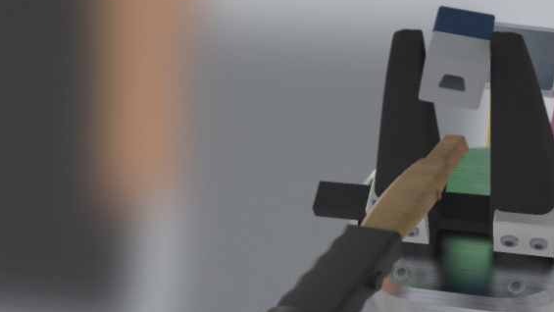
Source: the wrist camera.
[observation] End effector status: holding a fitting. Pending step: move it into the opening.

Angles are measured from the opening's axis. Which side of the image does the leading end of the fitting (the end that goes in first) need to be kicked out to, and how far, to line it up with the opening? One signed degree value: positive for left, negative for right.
16°
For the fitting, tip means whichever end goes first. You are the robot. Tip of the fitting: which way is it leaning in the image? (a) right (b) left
a
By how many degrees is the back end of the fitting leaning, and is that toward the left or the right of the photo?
16°, toward the left.
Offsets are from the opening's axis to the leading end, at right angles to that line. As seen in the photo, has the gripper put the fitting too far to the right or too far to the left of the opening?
It has put it too far to the right.
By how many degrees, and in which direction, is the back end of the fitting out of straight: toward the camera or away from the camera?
2°, toward the camera
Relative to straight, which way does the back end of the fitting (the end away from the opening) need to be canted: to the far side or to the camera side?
Far side
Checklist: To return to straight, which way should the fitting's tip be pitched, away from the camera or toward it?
The tip should be pitched 2° toward the camera.
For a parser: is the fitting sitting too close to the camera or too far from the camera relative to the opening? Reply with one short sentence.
It is too far from the camera.
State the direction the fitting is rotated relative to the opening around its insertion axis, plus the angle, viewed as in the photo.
counterclockwise, 15°
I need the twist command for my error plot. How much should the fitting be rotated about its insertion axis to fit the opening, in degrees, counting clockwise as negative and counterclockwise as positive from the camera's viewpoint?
-15°
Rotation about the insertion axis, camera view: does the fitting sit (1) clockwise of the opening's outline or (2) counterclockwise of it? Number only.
2
